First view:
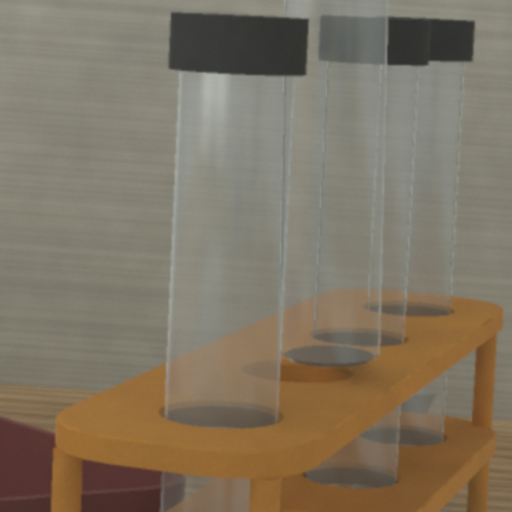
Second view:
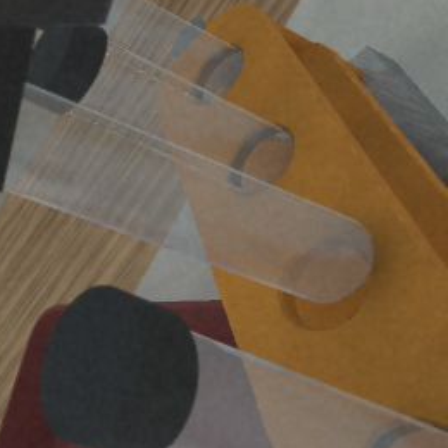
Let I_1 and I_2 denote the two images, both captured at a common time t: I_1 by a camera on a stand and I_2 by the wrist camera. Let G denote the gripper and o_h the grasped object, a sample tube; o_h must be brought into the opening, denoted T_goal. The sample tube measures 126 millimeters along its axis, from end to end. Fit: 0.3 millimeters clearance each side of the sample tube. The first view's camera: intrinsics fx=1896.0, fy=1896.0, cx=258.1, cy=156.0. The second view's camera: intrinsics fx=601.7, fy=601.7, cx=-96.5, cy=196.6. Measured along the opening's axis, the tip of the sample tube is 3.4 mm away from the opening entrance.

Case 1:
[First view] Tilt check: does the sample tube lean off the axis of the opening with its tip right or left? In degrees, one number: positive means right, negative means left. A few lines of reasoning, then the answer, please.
Tip at (329, 356)
50 mm back along its center line: (334, 102)
If it were straight, that would be at (342, 101)
The difference has a component of 8.0 px left
At about 5.18 px/mm, that's 8.0 / 5.18 = 1.5 mm
Its rear end leans asin(1.5 / 50) = 2° that way, so its tip points right
Answer: 2

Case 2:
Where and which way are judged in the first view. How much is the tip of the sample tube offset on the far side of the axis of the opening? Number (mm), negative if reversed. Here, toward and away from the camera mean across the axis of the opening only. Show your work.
The first view: tip at (329, 356), opening at (297, 371)
The second view: tip at (330, 260), opening at (320, 283)
Let g be the gap along the axis, d the offset away from the first view's camera, and s the offset to the right in the first view
s ≈ 6.1 mm
In the first view it looks 3.2 mm out along the axis: 0.98 g + 0.2 d = 3.2
In the second view it looks 0.6 mm out along the axis: 0.68 g + 0.7 d - 0.22 s = 0.6
Solving: g = 3.4 mm, d = -0.5 mm
Answer: -0.5

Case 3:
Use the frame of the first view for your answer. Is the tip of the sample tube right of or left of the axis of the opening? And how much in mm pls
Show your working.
Tip at (329, 356), opening at (297, 371)
Gap along the axis ≈ 3.4 mm
Pushed straight in, it lands at (328, 373)
Its miss has a component of 30.8 px right
Scale that way ≈ 5.09 px/mm
Offset = 30.8 / 5.09 = 6.1 mm
Answer: 6.1 mm right

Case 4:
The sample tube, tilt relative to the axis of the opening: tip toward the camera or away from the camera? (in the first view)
away
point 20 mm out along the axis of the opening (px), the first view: (302, 270)
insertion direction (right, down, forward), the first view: [-0.05, 1.00, 0.08]
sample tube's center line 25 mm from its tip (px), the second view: (242, 225)
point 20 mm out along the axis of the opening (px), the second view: (252, 253)
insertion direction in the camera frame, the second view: [0.91, 0.36, 0.22]
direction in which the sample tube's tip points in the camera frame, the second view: [0.92, 0.31, 0.25]
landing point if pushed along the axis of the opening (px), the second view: (342, 265)

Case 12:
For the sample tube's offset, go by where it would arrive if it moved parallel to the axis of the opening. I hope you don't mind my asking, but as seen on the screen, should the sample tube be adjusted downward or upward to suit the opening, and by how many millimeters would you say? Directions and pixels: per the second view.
Downward, 5.7 mm

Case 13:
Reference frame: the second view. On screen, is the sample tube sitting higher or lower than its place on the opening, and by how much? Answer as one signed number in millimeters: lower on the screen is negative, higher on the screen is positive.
+5.7 mm
